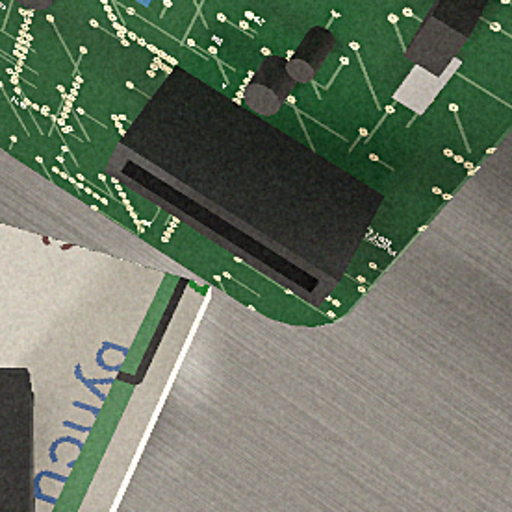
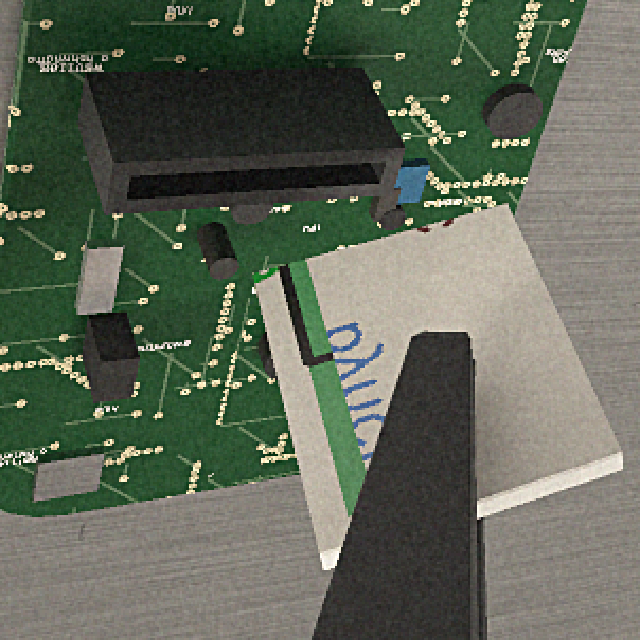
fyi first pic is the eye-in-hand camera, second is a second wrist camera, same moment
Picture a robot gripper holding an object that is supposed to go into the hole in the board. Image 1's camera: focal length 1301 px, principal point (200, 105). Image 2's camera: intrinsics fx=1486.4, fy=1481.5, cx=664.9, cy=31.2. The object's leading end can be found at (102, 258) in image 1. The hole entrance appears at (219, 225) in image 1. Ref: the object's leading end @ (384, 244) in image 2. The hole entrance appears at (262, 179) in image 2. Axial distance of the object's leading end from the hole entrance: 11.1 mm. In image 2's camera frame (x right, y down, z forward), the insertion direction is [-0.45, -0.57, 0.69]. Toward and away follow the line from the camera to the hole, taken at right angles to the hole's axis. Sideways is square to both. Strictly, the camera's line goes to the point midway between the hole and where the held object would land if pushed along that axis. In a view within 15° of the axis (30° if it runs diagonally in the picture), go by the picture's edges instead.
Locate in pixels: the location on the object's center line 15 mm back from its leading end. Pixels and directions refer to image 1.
(40, 376)
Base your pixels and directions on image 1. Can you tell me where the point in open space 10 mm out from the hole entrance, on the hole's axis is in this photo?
(177, 291)
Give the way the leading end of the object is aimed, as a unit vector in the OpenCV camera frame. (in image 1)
[0.35, -0.70, 0.63]
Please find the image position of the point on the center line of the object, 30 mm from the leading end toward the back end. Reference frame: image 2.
(470, 491)
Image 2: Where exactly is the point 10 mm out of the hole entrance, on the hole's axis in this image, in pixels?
(291, 249)
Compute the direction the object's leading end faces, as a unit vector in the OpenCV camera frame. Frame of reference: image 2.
[-0.37, -0.54, 0.76]
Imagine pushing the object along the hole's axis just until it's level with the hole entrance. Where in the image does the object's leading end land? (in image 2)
(347, 169)
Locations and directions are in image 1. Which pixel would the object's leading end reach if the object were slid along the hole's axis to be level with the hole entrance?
(152, 187)
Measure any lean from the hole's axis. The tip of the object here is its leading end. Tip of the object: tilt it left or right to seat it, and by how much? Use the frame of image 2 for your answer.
Left by 5°
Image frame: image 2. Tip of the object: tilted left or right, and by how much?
Right by 5°
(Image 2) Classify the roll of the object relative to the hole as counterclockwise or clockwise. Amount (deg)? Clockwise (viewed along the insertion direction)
Counterclockwise, 20°
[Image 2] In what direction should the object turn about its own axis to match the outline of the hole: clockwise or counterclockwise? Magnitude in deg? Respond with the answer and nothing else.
Clockwise, 20°
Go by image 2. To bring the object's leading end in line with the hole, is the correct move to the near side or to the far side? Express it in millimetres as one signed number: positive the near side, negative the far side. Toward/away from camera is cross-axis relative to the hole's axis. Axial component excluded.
+3.4
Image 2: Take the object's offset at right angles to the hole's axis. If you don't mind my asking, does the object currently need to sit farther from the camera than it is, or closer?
closer
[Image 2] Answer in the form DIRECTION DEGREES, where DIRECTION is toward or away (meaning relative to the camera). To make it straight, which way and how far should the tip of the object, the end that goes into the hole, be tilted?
toward 5
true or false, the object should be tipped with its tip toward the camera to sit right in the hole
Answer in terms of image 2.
true
